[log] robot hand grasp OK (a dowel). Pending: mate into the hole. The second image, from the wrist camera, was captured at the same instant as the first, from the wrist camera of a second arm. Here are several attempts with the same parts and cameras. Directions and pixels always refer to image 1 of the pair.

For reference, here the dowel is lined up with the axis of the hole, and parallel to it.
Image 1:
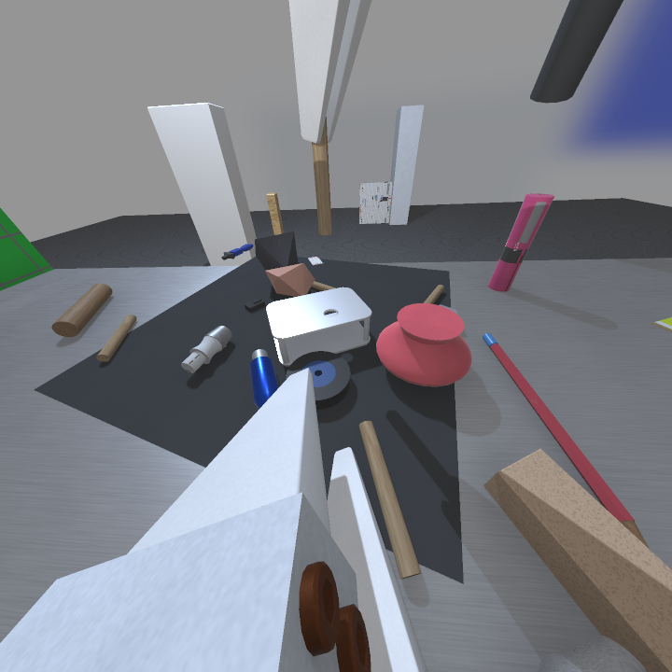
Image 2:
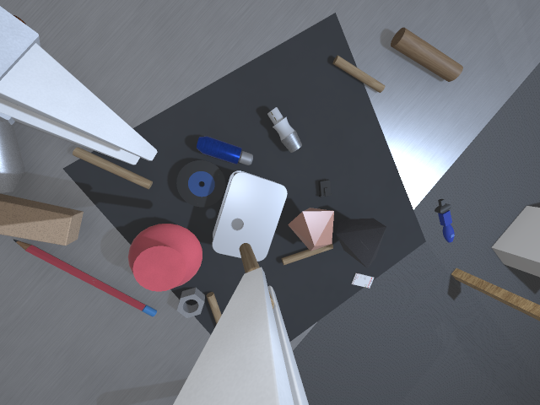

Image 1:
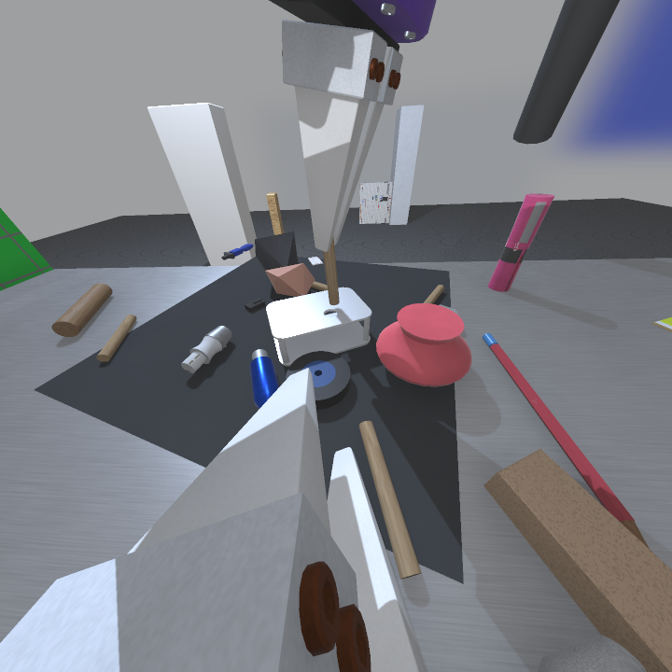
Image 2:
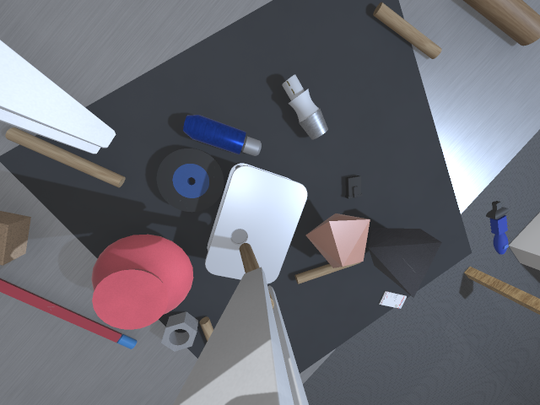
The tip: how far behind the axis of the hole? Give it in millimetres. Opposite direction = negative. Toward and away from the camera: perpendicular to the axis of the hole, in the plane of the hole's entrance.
7.2
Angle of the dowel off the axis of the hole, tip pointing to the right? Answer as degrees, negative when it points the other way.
3
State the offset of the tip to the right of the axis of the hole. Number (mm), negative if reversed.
3.5
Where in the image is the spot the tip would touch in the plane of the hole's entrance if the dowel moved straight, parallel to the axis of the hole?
[334, 308]
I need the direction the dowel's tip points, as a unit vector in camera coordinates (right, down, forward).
[0.09, 0.76, 0.64]

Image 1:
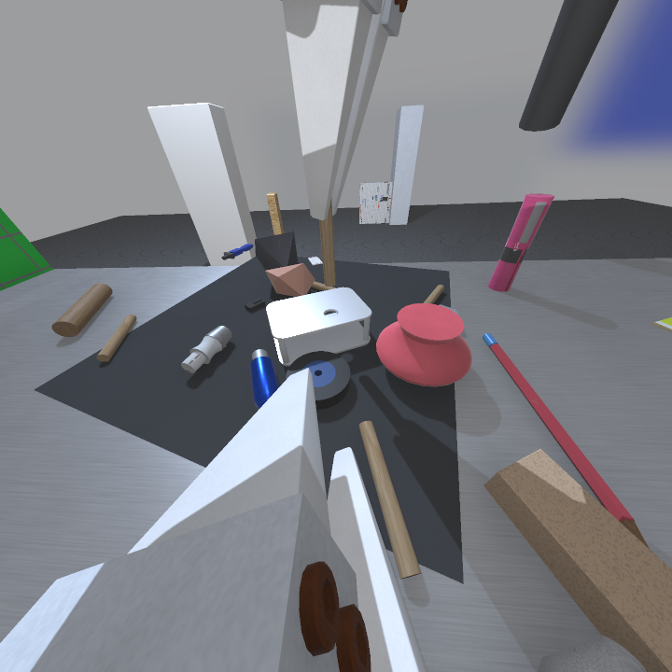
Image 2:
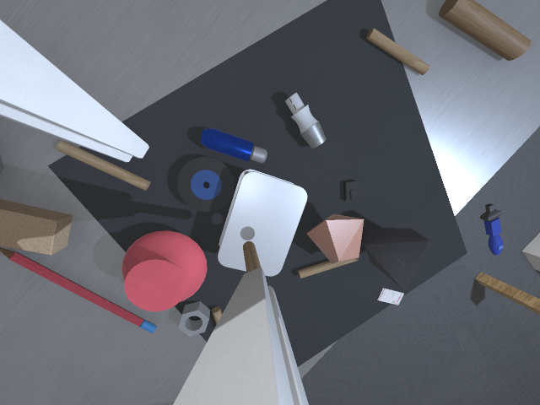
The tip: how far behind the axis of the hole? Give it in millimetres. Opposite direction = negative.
-0.6
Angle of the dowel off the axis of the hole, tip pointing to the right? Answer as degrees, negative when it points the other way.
0
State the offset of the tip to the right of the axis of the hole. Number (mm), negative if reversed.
0.9
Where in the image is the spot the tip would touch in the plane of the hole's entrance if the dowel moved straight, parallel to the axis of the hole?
[332, 313]
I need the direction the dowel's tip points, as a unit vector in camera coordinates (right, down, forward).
[0.04, 0.77, 0.63]

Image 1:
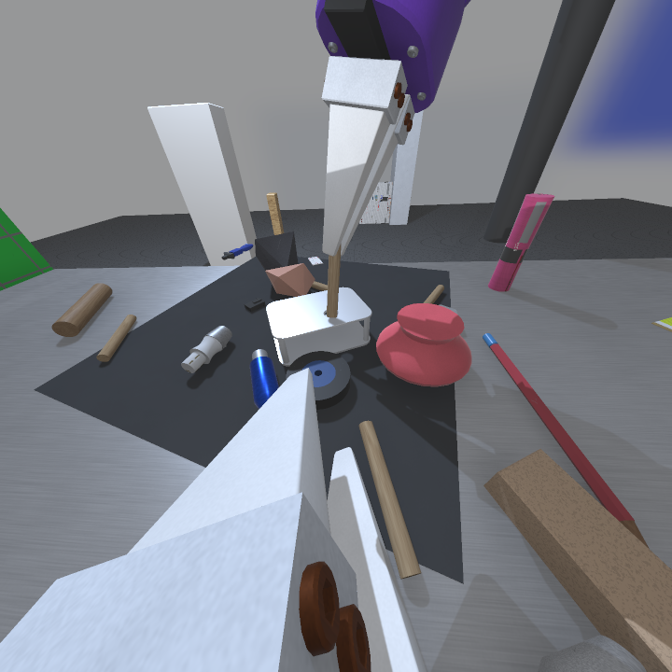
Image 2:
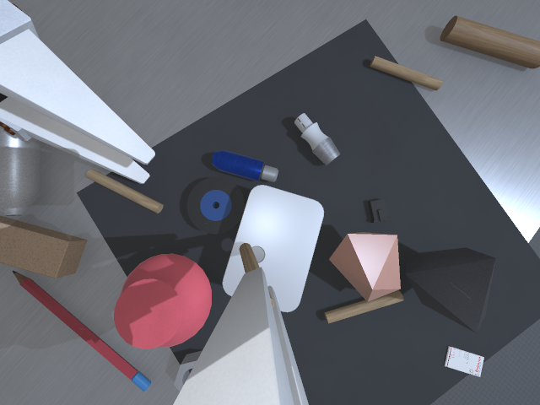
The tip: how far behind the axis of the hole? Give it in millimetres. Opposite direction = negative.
-9.1
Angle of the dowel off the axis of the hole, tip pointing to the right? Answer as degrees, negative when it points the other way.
-6
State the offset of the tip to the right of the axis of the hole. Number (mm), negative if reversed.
0.5
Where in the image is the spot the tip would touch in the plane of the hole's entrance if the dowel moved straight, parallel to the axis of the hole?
[332, 319]
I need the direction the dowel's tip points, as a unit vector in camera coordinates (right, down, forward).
[-0.05, 0.94, 0.35]
